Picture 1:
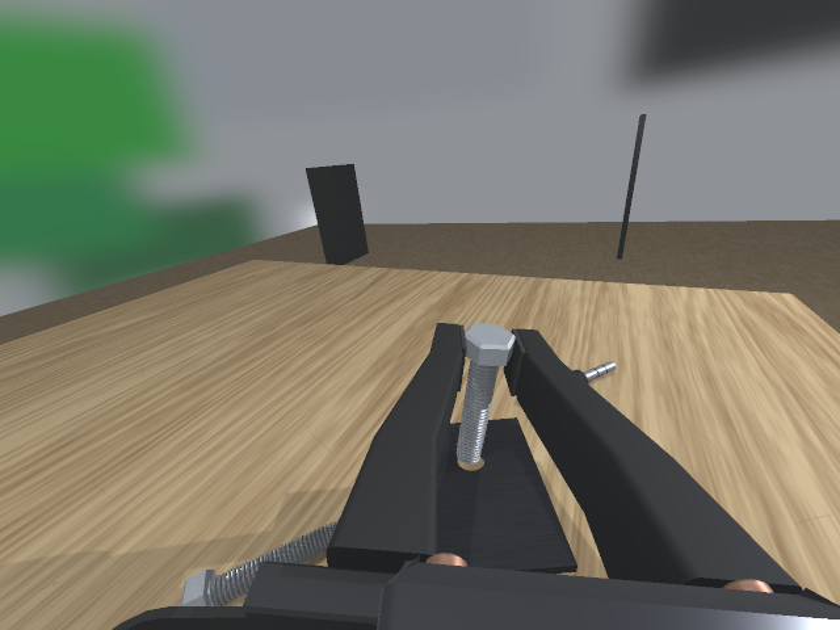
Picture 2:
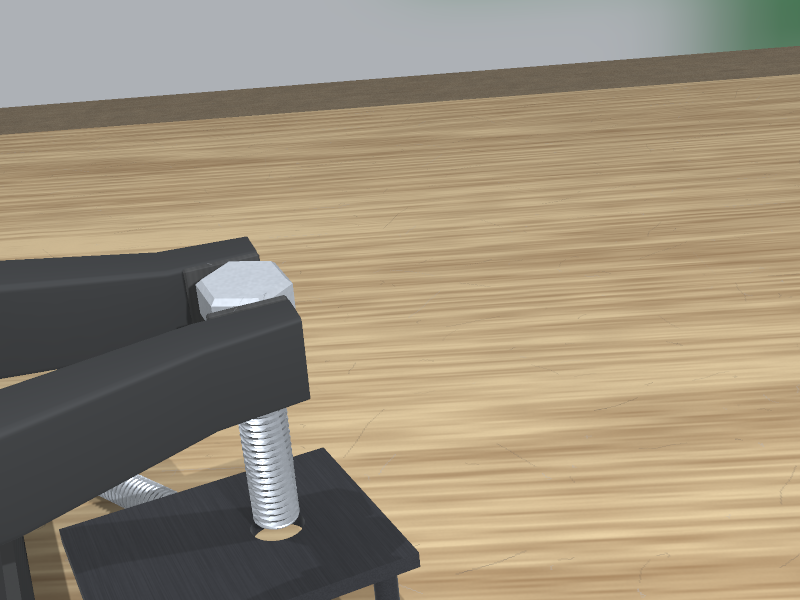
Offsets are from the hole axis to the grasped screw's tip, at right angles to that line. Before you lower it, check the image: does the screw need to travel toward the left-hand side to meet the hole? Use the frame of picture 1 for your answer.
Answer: No

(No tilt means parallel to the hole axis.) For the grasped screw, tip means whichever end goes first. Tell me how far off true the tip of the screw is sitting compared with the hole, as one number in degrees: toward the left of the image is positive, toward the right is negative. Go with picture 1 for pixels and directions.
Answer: 9°

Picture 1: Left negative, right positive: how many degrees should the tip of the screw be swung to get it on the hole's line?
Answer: 9°

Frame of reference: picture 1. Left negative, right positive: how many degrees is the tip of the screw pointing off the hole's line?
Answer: -9°
